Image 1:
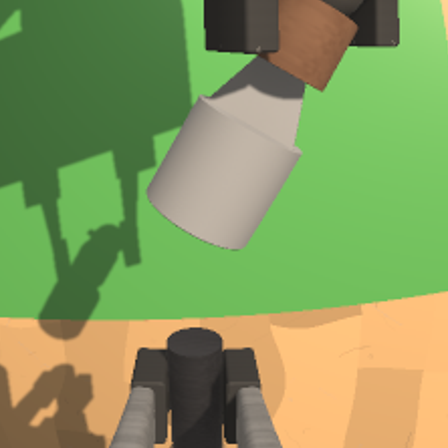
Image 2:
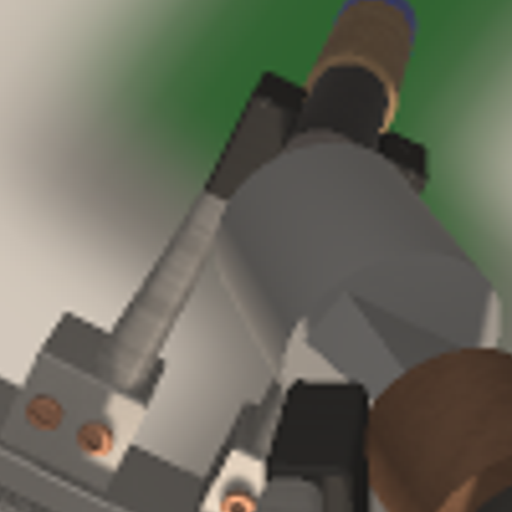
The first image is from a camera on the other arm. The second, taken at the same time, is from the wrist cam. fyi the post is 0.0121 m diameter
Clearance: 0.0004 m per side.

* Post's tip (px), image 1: [194, 341]
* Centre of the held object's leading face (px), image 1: [196, 217]
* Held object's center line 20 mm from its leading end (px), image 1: [245, 134]
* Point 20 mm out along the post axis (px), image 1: [192, 259]
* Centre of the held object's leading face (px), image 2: [314, 231]
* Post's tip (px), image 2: [322, 173]
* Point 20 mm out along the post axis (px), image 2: [301, 228]
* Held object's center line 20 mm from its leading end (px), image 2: [384, 335]
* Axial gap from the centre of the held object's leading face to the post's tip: 27.8 mm
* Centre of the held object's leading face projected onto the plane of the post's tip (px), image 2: [341, 152]
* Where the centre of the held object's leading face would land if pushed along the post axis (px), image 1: [198, 332]
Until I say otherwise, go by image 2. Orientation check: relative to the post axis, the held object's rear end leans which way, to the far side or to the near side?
Far side
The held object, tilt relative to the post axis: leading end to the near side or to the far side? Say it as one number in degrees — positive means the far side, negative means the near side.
-4
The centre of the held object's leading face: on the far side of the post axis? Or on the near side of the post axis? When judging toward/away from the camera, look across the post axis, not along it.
Near side
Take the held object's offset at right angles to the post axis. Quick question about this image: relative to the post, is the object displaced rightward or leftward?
It's displaced rightward.
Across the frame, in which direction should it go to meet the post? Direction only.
left
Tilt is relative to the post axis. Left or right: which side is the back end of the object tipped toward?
Right
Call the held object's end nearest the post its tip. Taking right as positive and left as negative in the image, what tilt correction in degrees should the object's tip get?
30°
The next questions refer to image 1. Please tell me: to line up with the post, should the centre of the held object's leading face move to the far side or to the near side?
Near side
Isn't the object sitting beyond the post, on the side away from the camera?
Yes
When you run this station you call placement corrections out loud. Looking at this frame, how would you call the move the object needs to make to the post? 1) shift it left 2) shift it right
1
